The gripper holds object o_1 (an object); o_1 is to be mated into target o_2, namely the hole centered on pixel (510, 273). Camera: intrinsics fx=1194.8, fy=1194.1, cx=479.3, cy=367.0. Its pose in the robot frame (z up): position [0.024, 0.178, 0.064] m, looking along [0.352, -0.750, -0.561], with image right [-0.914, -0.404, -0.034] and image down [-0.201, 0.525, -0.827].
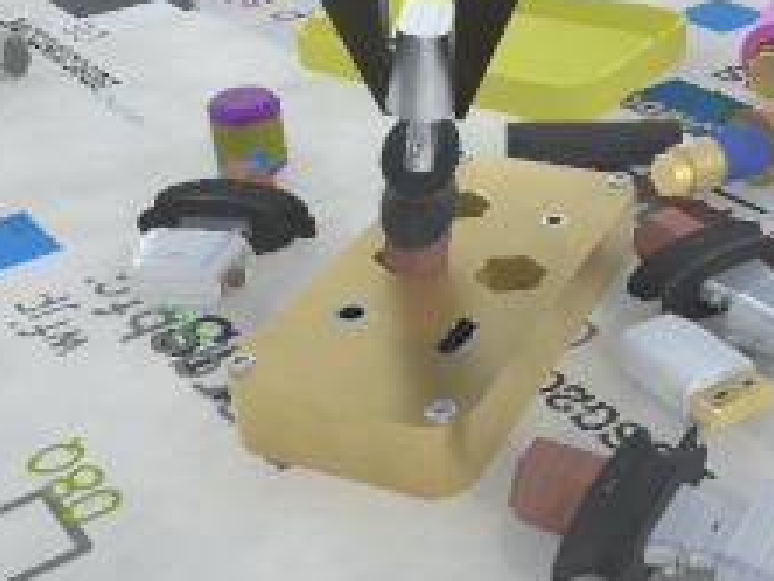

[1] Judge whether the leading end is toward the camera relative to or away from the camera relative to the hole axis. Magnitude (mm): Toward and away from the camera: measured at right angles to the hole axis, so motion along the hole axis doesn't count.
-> Away, 7 mm

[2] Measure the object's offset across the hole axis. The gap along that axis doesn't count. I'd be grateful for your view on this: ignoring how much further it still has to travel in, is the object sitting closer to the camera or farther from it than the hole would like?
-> farther

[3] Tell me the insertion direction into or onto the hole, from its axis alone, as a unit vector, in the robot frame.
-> [0.00, 0.00, -1.00]

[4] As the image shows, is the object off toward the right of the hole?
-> No

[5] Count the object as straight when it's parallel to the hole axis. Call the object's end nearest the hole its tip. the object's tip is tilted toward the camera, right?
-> no

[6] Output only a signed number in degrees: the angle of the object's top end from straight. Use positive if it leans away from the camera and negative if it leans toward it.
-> -2

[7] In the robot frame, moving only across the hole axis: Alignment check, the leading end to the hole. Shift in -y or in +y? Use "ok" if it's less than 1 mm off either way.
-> -y

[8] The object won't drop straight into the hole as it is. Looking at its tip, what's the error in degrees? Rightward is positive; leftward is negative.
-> -5°

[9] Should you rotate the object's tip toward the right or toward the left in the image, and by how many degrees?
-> Toward the right, 5°

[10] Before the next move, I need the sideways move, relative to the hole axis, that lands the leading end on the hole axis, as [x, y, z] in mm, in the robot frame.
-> [-23.5, -3.3, 0.0]

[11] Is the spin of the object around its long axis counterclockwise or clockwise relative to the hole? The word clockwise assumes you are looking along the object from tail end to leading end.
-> Counterclockwise

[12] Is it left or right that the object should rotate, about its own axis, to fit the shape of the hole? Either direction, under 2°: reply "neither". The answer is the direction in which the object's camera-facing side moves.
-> Left

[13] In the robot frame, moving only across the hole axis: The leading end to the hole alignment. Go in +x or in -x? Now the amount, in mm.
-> -x, 24 mm
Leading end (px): (417, 259)
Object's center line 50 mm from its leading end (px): (424, 67)
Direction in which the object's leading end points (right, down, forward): [-0.06, 0.80, 0.59]
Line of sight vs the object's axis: 59°
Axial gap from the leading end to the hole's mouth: 1 mm
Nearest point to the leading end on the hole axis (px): (510, 269)
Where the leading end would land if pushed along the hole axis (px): (417, 263)
